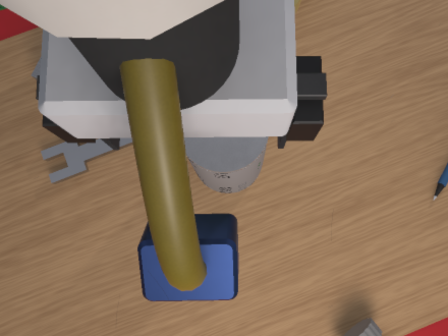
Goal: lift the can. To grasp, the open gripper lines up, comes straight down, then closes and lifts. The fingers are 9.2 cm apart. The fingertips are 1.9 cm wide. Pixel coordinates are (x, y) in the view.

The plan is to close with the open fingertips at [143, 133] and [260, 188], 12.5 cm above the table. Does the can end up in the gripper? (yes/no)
no
